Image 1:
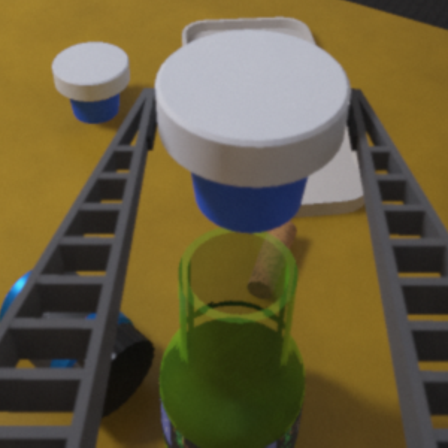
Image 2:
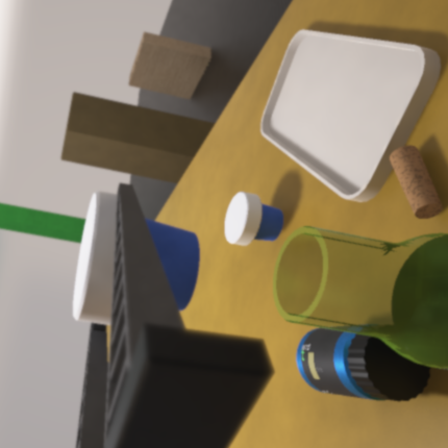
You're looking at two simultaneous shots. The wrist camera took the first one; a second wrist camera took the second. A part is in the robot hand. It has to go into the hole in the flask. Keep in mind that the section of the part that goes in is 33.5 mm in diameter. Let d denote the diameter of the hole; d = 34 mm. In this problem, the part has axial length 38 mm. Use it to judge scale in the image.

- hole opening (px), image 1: [238, 270]
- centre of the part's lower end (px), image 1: [248, 192]
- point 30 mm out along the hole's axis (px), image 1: [241, 207]
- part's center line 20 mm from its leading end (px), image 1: [251, 136]
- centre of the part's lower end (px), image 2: [185, 271]
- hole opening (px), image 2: [297, 273]
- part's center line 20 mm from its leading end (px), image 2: [133, 262]
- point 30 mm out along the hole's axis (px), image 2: [228, 261]
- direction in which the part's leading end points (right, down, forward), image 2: [0.98, 0.17, 0.12]
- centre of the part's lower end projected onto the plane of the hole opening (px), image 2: [311, 293]
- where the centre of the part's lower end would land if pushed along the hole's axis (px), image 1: [242, 305]
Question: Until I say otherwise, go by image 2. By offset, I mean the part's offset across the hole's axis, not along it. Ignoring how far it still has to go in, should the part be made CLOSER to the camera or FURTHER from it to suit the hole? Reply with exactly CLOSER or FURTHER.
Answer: FURTHER
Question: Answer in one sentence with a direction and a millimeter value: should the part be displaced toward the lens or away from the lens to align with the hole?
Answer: It should be displaced 11.7 mm away from the lens.
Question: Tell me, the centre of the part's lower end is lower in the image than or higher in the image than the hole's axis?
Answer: lower
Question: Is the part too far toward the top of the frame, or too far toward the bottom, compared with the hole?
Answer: Too far toward the bottom
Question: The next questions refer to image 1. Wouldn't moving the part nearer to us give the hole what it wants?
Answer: No
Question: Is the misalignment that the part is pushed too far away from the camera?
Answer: No
